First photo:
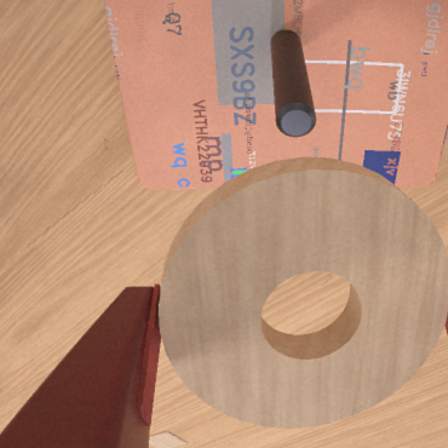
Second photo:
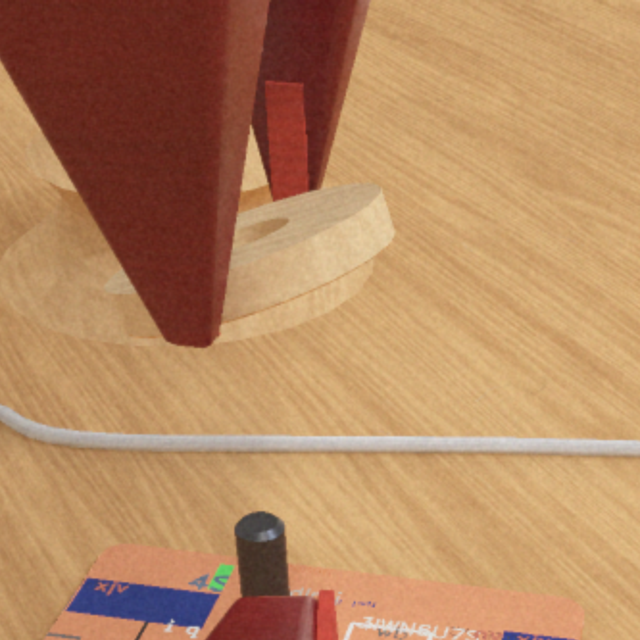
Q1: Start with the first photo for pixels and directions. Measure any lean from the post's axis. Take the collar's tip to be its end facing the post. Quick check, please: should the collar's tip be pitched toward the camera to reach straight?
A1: Yes
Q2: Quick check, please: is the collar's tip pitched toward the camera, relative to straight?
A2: No
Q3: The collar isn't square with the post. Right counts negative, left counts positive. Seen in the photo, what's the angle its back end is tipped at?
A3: -9°
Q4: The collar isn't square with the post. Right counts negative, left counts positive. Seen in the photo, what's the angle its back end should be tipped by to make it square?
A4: 9°
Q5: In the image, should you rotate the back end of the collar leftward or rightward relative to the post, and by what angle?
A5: Leftward, 9°
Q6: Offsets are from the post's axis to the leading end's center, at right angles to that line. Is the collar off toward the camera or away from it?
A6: away
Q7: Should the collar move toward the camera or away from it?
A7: toward
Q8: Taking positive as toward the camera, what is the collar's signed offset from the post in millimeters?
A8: -3 mm
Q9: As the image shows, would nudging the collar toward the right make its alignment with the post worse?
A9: No
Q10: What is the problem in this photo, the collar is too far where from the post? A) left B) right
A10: A
